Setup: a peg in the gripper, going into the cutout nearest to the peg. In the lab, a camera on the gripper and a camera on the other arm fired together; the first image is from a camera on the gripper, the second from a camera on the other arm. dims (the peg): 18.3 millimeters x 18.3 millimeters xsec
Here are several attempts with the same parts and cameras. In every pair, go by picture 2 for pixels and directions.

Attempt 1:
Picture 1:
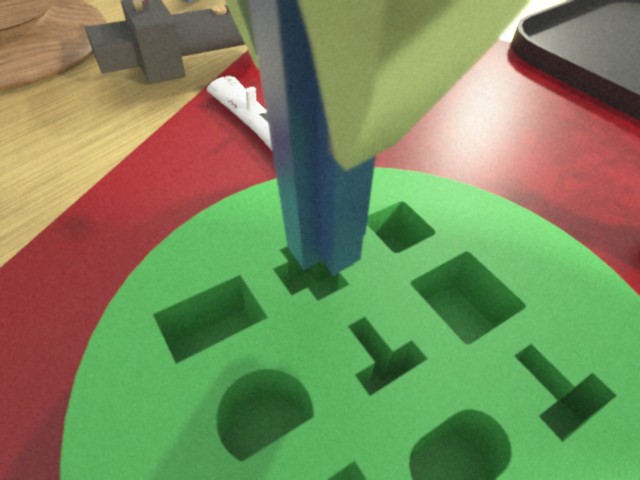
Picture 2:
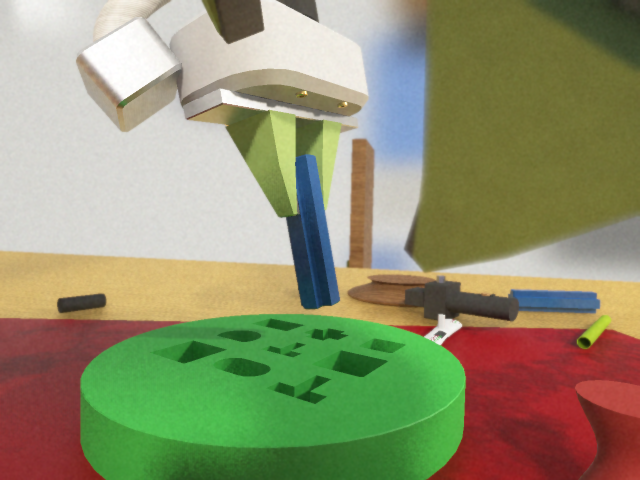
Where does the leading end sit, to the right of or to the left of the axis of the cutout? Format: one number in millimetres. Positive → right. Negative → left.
-3
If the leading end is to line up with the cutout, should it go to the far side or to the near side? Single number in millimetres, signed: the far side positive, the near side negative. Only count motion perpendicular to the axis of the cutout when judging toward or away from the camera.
4
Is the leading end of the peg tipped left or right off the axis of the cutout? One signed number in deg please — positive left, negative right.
-11
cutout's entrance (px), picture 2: (325, 334)
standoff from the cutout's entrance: 16 mm

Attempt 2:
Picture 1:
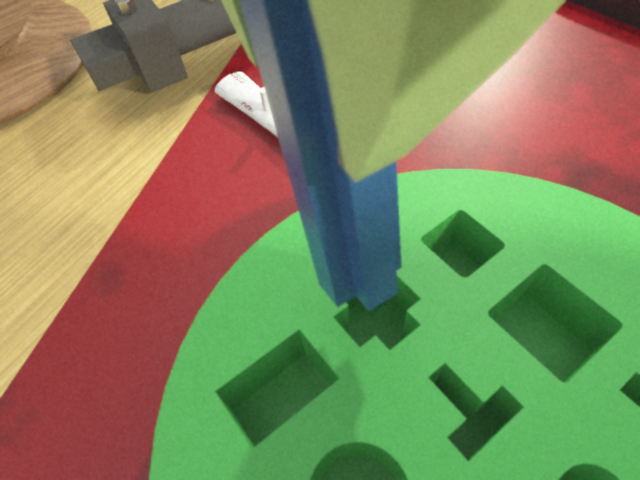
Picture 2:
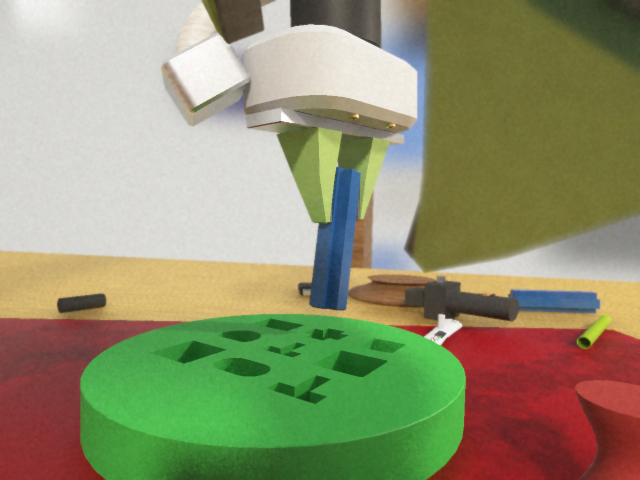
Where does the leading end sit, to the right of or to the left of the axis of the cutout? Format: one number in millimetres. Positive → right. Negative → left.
0
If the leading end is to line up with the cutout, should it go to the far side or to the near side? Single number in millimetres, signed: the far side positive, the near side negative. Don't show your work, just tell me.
-5
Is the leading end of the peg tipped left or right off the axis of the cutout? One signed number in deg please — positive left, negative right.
5
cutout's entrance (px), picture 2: (325, 334)
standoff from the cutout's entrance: 12 mm

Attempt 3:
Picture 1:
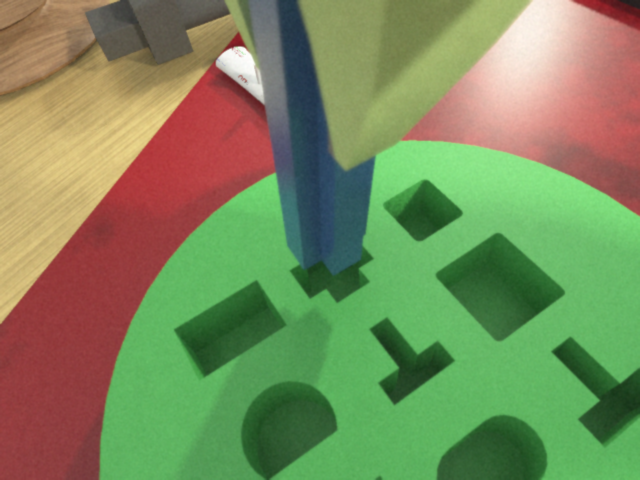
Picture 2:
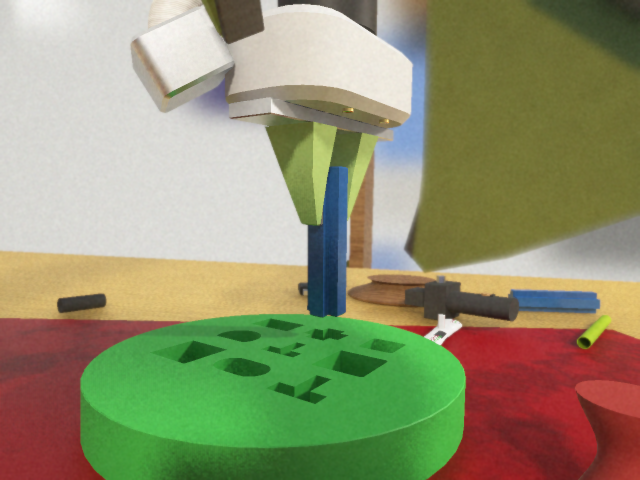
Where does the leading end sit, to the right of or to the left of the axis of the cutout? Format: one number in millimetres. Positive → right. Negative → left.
0
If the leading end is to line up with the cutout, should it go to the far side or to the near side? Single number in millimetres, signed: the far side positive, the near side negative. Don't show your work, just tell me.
-1
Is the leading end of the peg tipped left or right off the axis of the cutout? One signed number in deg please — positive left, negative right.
-1
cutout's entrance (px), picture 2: (325, 334)
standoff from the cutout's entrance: 11 mm

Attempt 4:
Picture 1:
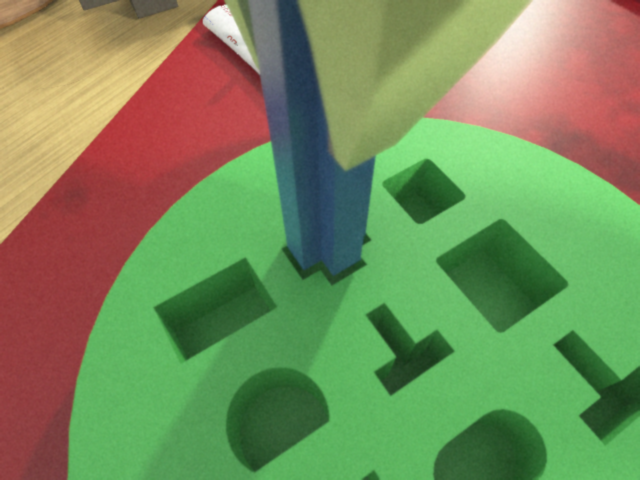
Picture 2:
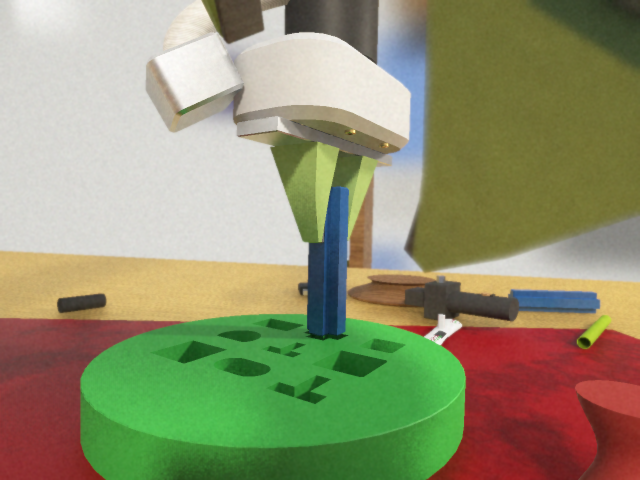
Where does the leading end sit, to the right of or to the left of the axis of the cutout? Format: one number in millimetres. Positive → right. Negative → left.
0
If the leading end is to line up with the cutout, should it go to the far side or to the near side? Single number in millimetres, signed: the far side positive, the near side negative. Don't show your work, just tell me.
0
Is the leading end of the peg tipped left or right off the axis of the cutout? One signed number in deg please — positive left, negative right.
0
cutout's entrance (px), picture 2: (325, 334)
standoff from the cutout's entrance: 1 mm

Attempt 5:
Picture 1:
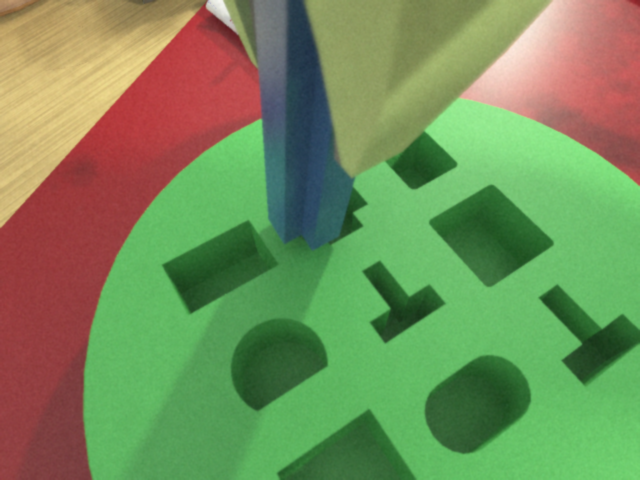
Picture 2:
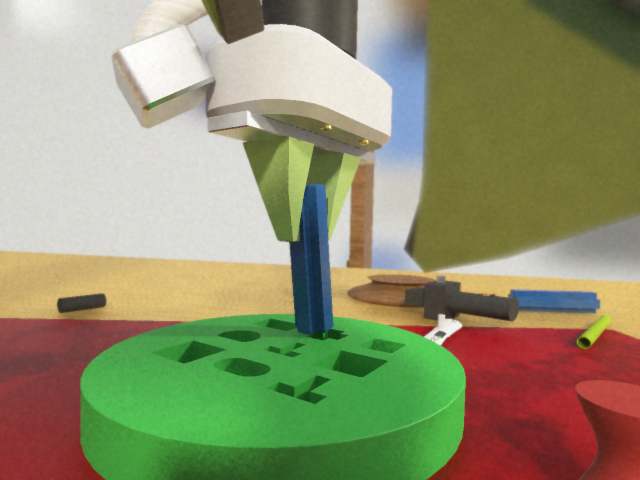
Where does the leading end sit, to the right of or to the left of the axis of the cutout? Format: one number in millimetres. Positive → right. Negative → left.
-6
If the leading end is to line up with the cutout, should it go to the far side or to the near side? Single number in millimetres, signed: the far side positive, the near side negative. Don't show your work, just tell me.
-3
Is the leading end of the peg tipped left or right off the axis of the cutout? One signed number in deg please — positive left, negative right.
-5
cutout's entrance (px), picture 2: (325, 334)
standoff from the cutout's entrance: 2 mm
